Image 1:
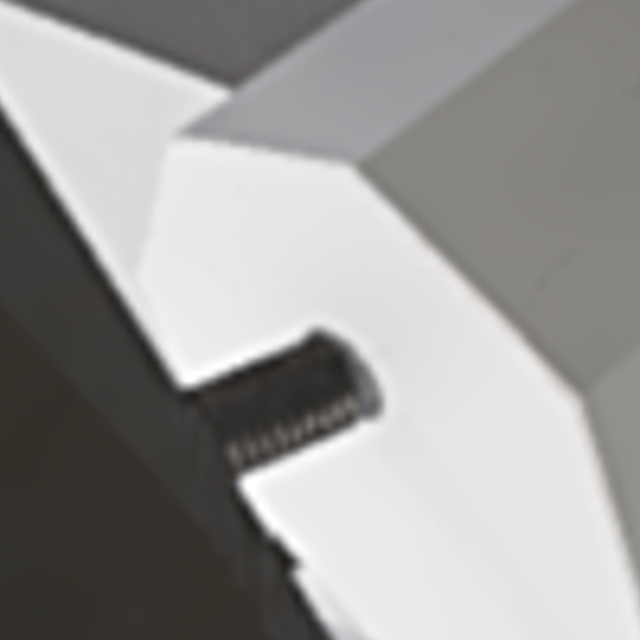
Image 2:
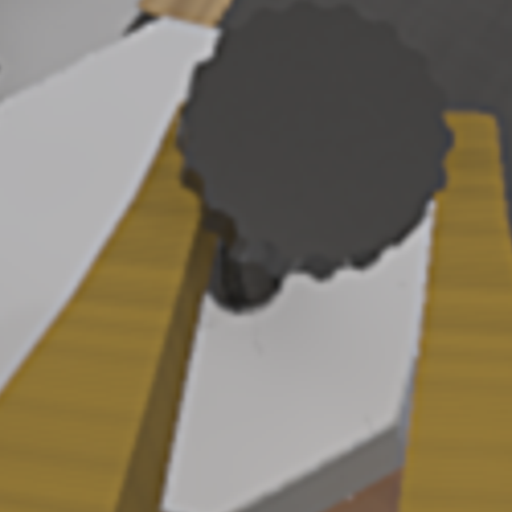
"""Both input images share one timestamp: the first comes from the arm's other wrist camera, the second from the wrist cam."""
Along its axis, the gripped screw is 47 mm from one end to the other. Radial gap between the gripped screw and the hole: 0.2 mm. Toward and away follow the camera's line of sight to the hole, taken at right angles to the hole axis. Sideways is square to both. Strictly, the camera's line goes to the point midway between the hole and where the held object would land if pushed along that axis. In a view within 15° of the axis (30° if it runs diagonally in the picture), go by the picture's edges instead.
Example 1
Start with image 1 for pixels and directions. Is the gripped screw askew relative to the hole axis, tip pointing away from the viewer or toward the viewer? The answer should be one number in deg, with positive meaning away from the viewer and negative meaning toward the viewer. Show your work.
If it were straight, the gripped screw would be seen about 64° from end-on
It's seen about 60° from end-on
Its rear end leans 64 - 60 = 4° toward the viewer, so its tip points away from the viewer
So: 4
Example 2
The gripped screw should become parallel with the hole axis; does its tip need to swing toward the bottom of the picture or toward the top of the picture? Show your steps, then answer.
Tip at x=333, y=381
10 mm back along its center line: x=223, y=428
If it were straight, that would be at x=236, y=458
The difference has a component of 31.5 px toward the top of the picture
At about 13.83 px/mm, that's 31.5 / 13.83 = 2.3 mm
Its rear end leans asin(2.3 / 10) = 13° that way, so its tip points toward the bottom of the picture
So: up
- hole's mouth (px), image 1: x=343, y=374
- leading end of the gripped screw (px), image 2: x=242, y=273
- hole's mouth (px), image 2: x=243, y=275
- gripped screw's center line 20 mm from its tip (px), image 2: x=268, y=224
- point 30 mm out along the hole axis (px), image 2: x=196, y=190
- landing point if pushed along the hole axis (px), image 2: x=243, y=275
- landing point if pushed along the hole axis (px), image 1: x=343, y=374
